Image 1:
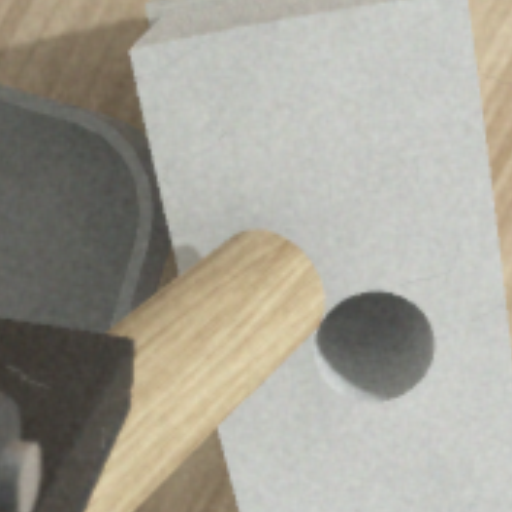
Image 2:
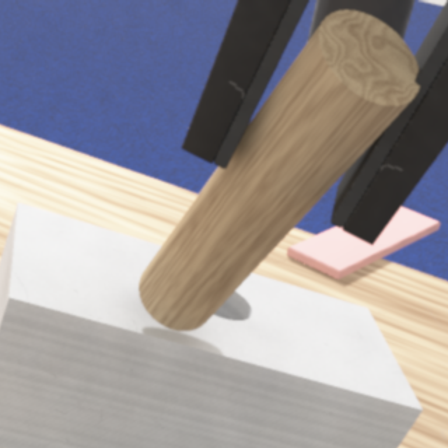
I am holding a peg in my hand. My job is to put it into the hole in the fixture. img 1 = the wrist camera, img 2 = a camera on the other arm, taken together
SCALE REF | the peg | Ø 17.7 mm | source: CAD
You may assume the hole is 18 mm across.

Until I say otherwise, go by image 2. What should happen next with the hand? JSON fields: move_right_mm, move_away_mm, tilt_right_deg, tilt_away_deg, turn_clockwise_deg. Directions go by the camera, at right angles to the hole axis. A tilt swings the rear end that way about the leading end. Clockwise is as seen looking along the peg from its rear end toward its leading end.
{"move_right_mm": 9.0, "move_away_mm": 16.8, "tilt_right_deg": -10, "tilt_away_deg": 28, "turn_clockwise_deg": 0}

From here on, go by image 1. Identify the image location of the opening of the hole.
(374, 348)

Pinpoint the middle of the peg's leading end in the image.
(268, 288)

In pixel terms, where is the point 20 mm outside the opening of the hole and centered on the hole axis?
(384, 410)

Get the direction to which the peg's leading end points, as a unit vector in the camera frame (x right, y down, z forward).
[0.39, -0.50, 0.78]

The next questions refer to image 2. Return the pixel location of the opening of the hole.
(217, 298)

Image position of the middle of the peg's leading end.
(176, 295)

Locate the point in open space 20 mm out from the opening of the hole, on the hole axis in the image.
(252, 224)

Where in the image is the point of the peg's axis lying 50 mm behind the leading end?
(290, 155)

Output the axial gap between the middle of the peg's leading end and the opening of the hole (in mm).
4.4 mm

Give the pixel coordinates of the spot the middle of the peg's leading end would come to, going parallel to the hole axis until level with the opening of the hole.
(169, 311)

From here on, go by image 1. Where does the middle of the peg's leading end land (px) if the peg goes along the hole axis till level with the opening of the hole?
(269, 276)

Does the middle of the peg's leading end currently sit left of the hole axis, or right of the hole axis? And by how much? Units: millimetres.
Left, 14.8 mm

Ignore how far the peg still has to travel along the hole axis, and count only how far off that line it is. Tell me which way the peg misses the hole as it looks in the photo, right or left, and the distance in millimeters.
Left, 14.8 millimeters

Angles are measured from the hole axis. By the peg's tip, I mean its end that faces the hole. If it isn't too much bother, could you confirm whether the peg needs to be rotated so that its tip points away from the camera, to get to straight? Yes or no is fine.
Yes

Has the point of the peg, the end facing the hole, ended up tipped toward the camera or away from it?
Toward the camera
